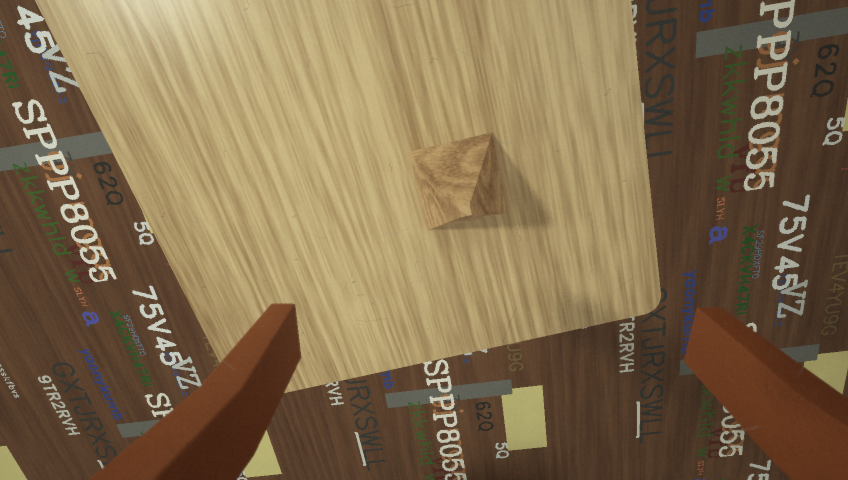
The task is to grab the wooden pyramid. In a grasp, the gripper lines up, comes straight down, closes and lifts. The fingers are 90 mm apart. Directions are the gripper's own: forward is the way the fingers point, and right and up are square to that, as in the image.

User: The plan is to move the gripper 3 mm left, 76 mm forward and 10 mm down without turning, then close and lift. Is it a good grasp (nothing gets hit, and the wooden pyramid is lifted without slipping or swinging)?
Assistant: No.

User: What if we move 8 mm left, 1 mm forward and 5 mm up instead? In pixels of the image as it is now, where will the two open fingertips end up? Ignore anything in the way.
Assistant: (263, 310) and (659, 313)

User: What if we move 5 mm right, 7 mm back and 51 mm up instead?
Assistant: (283, 102) and (802, 101)
